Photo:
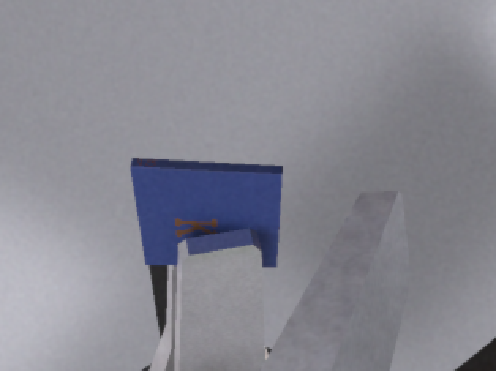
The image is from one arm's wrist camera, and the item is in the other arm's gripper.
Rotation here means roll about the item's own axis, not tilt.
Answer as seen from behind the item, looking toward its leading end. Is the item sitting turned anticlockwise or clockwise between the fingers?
Anticlockwise

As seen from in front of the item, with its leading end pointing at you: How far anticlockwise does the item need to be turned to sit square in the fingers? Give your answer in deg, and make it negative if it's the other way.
14
